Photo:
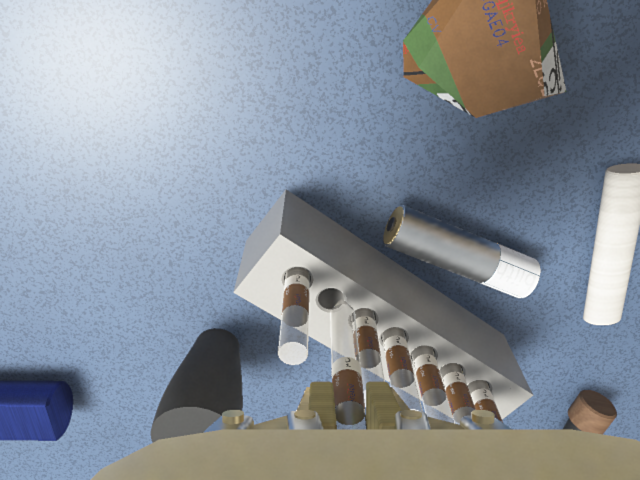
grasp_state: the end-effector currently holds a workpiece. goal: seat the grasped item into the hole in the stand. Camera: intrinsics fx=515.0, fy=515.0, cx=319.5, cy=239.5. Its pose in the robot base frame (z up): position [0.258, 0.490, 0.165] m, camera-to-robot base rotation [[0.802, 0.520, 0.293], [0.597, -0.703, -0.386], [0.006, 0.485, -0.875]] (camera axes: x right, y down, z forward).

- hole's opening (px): (331, 300)
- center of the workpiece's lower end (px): (341, 301)
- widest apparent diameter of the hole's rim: 26 px
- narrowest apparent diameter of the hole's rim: 22 px
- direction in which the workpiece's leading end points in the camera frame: [0.00, -0.45, 0.89]
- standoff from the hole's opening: 3.0 mm
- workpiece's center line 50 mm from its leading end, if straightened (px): (349, 407)
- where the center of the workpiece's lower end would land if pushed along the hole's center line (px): (341, 297)
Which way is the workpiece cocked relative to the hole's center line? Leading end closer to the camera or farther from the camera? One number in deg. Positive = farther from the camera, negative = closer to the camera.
2.0
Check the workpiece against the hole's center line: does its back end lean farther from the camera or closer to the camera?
closer
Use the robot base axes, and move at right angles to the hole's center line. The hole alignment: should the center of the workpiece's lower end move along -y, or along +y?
-y
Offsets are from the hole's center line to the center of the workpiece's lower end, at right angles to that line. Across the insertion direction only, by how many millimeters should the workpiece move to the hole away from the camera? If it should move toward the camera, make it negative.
+1.2 mm
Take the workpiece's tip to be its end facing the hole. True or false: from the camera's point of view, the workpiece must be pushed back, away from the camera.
True
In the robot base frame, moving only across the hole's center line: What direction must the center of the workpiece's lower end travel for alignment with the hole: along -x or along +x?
-x
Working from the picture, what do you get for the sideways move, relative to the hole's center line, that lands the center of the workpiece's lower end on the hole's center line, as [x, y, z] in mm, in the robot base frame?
[-2.2, -3.4, 0.0]
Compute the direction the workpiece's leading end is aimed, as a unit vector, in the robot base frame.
[0.02, -0.02, -1.00]
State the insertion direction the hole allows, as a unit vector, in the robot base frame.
[0.00, 0.00, -1.00]
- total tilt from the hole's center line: 2.0°
